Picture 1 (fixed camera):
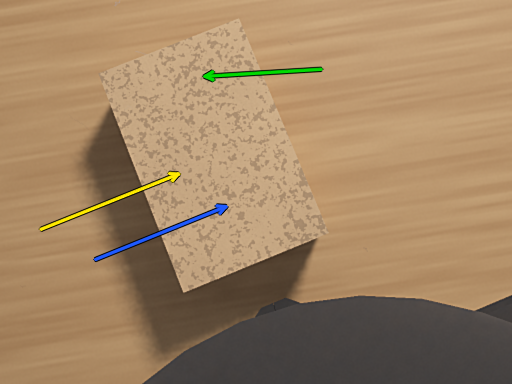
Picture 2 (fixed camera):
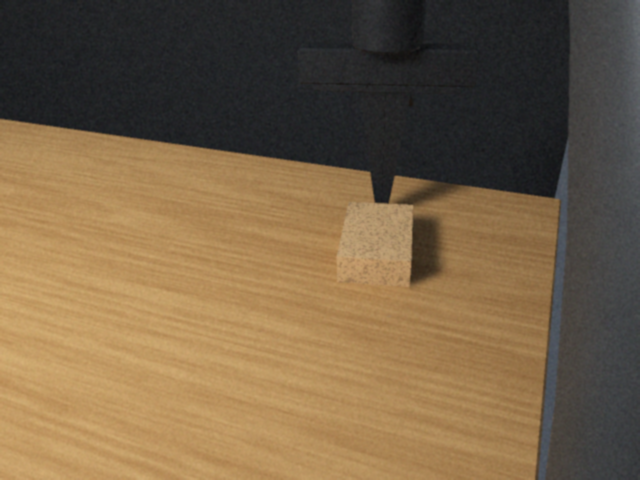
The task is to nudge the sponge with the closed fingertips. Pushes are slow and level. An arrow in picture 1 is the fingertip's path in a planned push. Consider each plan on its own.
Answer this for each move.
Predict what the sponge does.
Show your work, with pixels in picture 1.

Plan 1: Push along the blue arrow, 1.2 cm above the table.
Center of mass: (214, 157)
Path: (95, 259) to (225, 206)
Looking along the push, its line passes 2.1 cm right of the center of mass.
Pushing on the right turns it counterclockwise.
Answer: It slides, and turns counterclockwise by about 25° (seen from above).

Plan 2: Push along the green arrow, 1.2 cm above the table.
Center of mass: (214, 157)
Path: (321, 69) to (205, 76)
Looking along the push, its line passes 3.5 cm right of the center of mass.
Pushing on the right turns it counterclockwise.
Answer: It slides, and turns counterclockwise by about 25° (seen from above).
